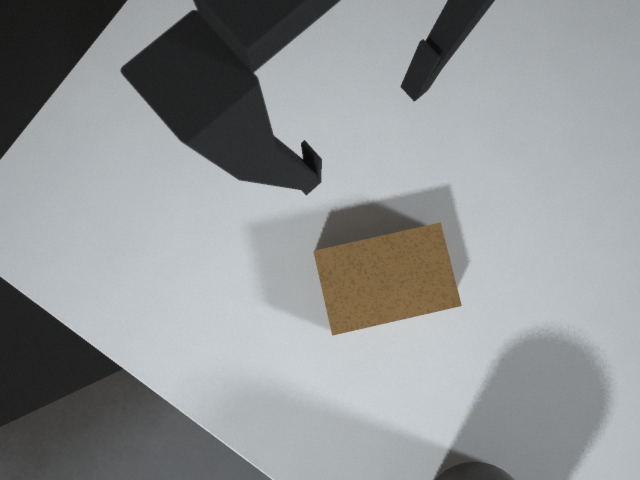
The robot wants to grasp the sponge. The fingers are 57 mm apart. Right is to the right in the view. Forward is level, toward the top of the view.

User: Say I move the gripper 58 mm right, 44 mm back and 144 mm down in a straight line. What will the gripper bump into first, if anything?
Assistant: The sponge
